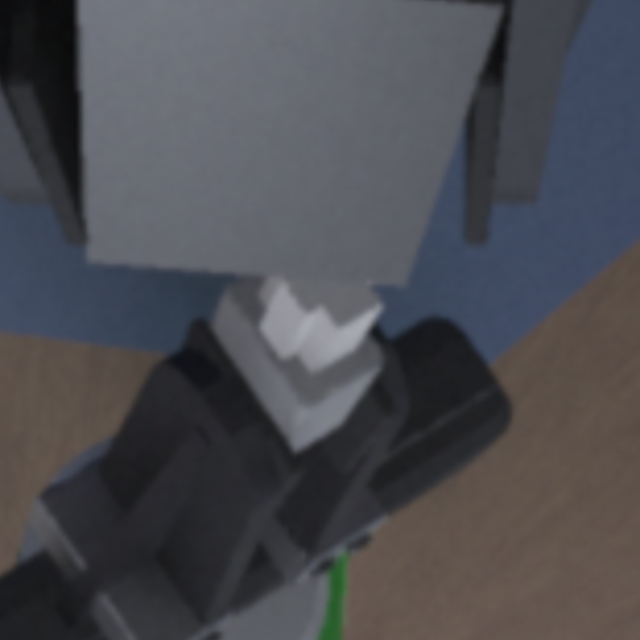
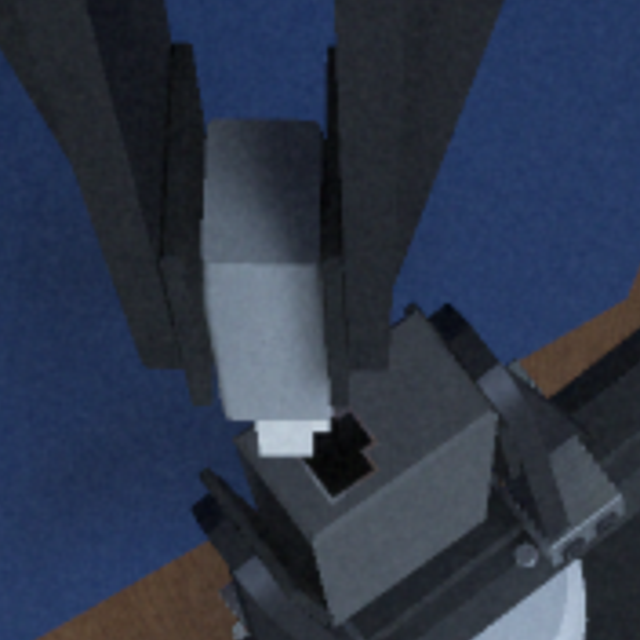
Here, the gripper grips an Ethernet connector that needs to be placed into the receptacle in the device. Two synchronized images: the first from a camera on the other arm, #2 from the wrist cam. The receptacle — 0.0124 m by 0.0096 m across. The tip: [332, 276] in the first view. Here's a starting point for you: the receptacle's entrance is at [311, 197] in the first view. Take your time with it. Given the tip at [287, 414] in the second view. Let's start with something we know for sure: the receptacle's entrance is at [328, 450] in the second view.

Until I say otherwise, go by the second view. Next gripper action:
Tilt the Ethernet connector's rear end 3° left and 6° closer to the camera, pivoting on its tip. Twist it 37° counterclockwise, as seen from its rear end. Move the Ethernet connector 4.4 mm right and 1.1 mm farther from the camera. Then guide it straight in.
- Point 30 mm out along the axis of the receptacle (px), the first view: [284, 324]
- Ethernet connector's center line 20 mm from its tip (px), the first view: [298, 337]
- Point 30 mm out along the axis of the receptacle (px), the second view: [312, 361]
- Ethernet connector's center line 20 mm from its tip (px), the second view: [278, 330]
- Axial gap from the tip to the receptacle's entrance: 18.2 mm
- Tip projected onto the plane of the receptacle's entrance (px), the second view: [299, 464]
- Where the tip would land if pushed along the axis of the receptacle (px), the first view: [353, 194]
